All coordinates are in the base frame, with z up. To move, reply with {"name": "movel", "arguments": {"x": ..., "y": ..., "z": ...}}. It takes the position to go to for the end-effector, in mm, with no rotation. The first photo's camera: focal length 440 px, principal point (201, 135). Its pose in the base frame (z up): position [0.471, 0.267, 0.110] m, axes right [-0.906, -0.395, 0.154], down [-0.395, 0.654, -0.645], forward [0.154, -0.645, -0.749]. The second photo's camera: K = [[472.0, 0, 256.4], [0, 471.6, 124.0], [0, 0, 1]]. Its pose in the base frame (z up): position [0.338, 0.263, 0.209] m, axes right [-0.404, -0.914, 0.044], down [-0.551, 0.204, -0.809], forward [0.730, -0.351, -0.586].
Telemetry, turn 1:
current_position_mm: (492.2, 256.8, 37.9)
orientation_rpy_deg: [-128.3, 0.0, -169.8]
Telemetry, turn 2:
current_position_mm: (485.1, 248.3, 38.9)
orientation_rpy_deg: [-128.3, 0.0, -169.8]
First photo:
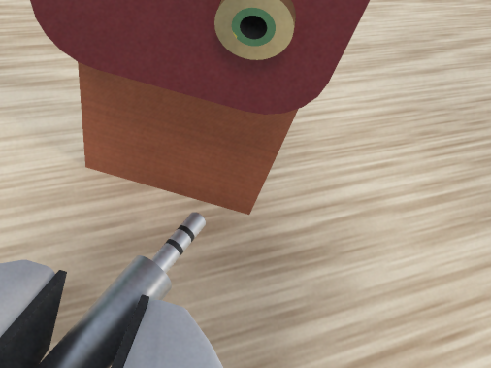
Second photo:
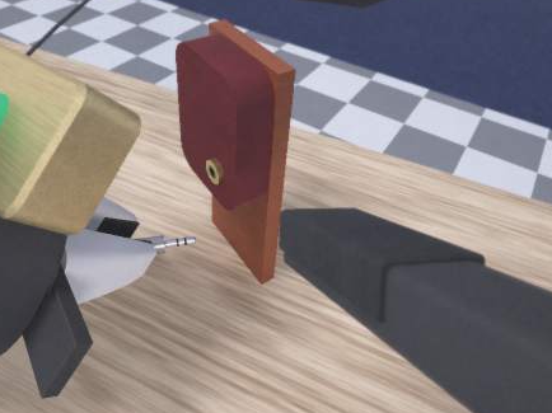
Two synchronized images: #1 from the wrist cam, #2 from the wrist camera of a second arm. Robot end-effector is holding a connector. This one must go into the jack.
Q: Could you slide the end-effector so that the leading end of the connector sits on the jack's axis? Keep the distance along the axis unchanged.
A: {"name": "movel", "arguments": {"x": 485.3, "y": 248.3, "z": 75.7}}
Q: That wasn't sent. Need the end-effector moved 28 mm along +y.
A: {"name": "movel", "arguments": {"x": 485.1, "y": 276.3, "z": 38.9}}
